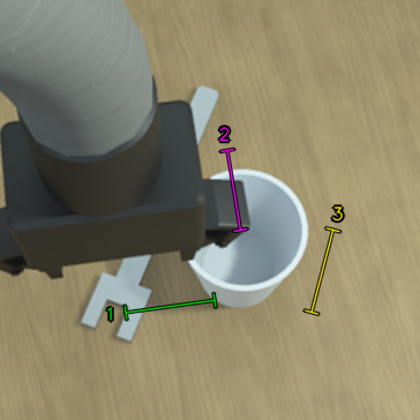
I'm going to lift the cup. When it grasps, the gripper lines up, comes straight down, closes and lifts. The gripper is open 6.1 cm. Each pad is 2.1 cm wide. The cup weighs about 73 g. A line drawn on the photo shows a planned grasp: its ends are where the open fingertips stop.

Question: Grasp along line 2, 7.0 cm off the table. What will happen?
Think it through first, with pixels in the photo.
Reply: Open fingertips: (227, 150) and (240, 230)
Way in: clear.
The fingers overlap it by 2.0 cm from their tips.
Width at the pads: 0.7 cm
Once gripped, the pads press on it about 10° from head-on.
Weight: about 73 g
Center of mass: (240, 251), 4.0 cm horizontally from the middle of where it's gripped
The pads can hold that.
Answer: It's held firmly, and lifts cleanly.
